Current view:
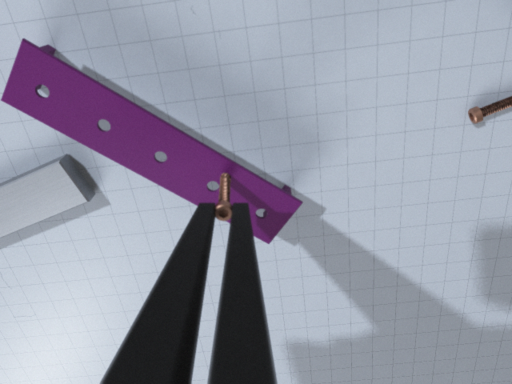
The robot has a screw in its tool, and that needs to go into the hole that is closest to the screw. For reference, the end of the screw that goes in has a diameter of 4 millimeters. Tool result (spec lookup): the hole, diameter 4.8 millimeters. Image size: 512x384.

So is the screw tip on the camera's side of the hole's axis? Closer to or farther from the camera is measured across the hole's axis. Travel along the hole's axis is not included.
yes

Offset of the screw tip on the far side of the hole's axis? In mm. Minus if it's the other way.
-5.2

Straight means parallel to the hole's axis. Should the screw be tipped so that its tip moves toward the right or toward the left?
Its tip should move toward the right.

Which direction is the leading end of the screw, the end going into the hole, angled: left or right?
left

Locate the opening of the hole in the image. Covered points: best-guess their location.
(212, 186)

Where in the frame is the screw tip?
(225, 177)

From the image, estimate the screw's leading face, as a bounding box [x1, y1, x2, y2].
[220, 172, 230, 181]

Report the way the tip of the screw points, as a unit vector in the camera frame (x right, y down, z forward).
[-0.05, -0.47, 0.88]

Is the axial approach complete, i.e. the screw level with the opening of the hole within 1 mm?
yes

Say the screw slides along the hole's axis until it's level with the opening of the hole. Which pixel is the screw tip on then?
(225, 176)

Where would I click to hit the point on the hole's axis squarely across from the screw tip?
(212, 186)

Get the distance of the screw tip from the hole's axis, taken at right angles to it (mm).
6.6
